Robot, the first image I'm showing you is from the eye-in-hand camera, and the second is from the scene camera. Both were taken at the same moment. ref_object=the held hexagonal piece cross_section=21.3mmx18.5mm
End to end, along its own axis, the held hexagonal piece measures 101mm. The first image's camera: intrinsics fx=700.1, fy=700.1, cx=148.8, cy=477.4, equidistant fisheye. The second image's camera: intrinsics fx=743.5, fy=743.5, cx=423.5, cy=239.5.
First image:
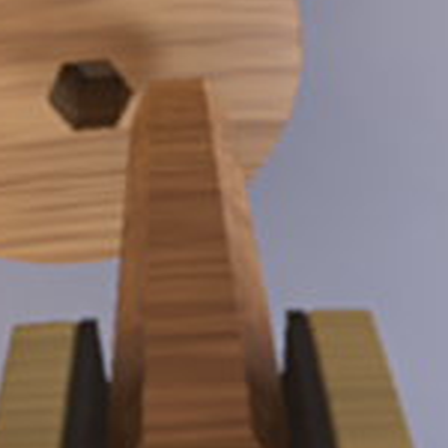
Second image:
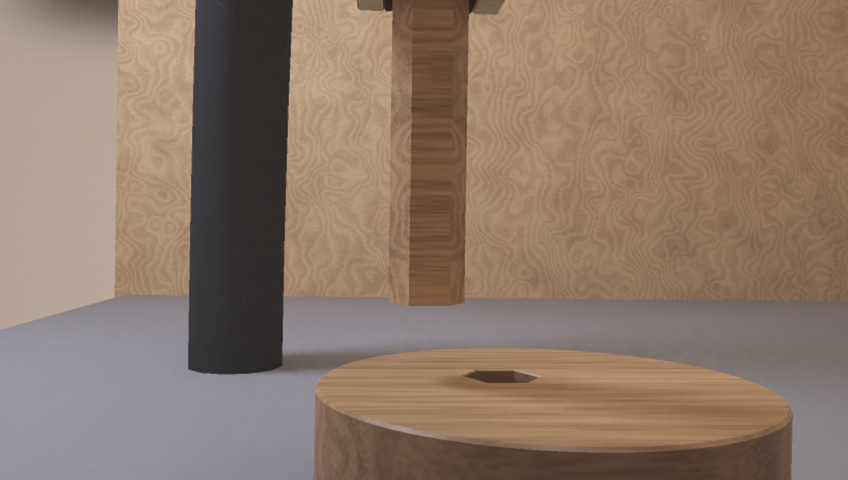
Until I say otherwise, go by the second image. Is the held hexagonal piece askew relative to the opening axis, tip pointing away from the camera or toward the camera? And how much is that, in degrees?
0°
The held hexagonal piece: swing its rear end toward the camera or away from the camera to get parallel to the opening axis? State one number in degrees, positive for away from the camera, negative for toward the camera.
0
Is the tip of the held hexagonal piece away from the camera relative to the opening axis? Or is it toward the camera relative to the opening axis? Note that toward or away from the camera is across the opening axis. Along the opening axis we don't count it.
toward
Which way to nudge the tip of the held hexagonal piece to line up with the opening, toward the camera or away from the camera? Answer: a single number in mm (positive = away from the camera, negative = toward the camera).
3
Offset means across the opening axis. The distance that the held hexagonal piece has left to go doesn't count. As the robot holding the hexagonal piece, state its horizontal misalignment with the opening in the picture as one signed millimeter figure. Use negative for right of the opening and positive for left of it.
+21 mm
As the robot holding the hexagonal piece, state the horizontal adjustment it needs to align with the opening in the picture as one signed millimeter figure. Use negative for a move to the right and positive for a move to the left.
-21 mm
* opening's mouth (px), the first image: (89, 96)
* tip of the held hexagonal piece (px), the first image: (180, 117)
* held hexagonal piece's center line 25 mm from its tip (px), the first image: (183, 167)
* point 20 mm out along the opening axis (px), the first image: (81, 127)
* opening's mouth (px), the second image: (501, 375)
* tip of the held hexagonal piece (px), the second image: (426, 302)
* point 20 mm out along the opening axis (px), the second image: (502, 305)
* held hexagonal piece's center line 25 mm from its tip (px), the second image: (427, 213)
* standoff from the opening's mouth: 21 mm
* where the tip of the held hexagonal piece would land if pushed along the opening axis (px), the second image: (425, 376)
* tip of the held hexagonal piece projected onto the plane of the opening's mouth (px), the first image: (178, 86)
